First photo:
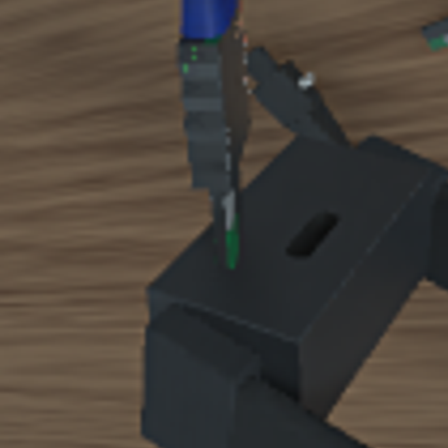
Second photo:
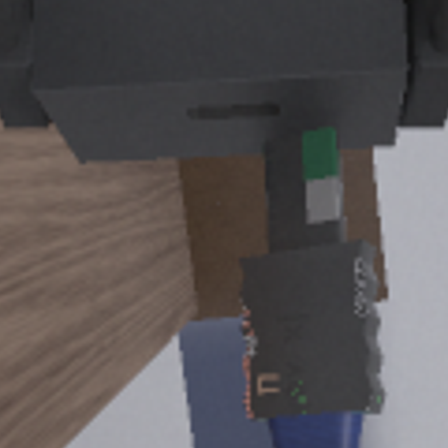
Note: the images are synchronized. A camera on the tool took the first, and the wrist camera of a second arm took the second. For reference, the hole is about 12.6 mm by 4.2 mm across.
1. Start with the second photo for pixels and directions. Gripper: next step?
Roll the held piece 21 deg clockwise, as seen from its rear end. Move the held piece 9.2 mm left and 9.0 mm toward the camera. Then slide it straight in.

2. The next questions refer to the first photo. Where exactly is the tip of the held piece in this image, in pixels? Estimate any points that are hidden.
(231, 247)

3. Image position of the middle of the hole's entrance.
(312, 234)

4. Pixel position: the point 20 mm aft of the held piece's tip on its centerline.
(221, 138)

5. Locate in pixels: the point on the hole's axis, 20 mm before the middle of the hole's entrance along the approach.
(310, 124)

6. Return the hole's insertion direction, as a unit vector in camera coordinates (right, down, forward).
[0.08, 0.85, 0.52]

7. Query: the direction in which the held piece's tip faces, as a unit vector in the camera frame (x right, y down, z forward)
[0.10, 0.85, 0.52]

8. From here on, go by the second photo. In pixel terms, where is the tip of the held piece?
(300, 136)

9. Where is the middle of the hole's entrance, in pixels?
(233, 111)

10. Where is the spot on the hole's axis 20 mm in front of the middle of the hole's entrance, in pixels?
(236, 255)

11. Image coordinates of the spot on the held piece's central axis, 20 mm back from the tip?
(307, 273)

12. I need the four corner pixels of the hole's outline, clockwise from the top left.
(184, 108), (279, 102), (281, 115), (189, 120)

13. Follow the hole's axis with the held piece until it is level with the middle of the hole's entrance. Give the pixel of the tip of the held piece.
(300, 135)

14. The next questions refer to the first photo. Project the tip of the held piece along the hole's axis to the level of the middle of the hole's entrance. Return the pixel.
(231, 248)
